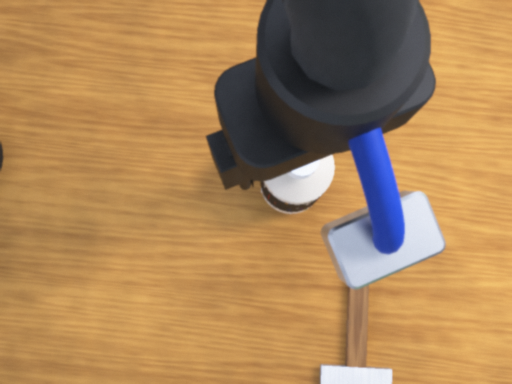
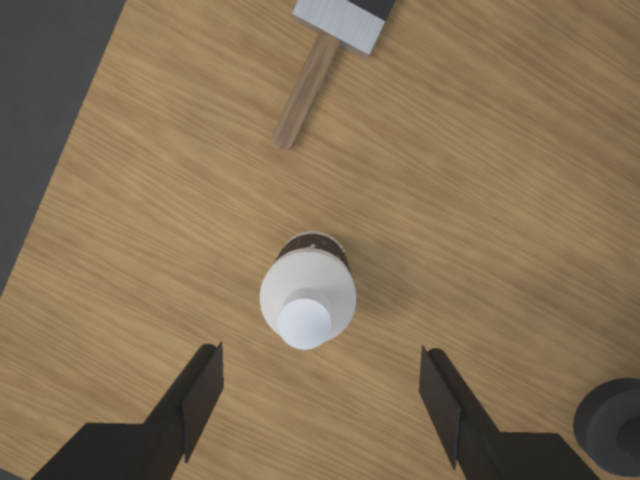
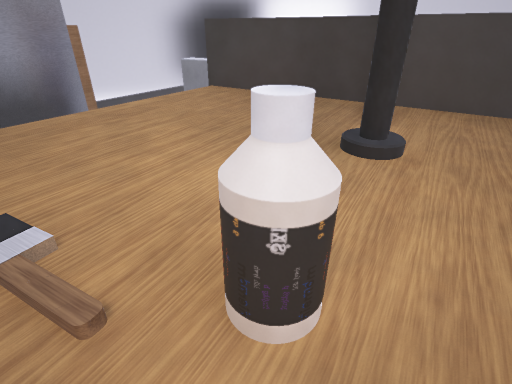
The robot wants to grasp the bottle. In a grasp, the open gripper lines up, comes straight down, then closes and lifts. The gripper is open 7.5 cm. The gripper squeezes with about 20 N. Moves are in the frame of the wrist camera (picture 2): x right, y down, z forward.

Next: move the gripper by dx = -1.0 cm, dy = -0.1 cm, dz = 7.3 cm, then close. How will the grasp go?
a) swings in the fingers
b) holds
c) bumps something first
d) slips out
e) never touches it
b

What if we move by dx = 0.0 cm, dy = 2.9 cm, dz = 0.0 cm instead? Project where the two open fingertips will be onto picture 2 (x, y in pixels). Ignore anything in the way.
[223, 439] and [420, 443]
